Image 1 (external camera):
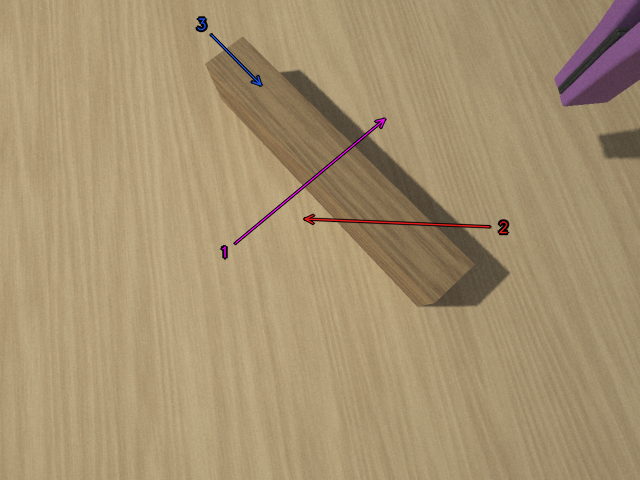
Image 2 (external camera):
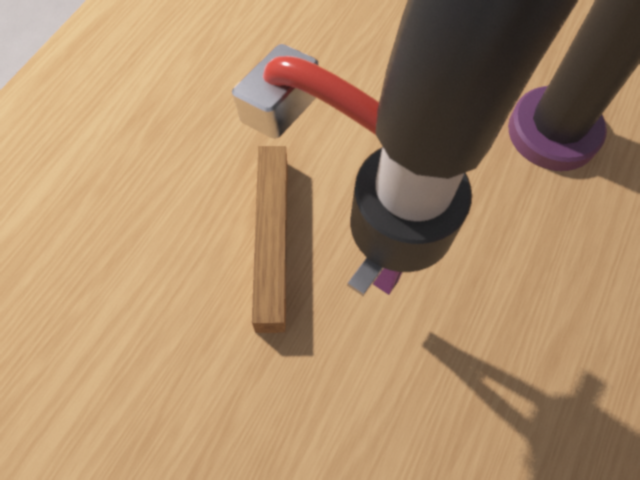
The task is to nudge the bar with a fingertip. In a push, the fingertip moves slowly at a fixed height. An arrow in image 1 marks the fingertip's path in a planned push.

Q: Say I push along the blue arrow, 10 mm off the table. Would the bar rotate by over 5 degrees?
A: No

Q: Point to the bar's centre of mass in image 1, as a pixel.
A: (328, 169)
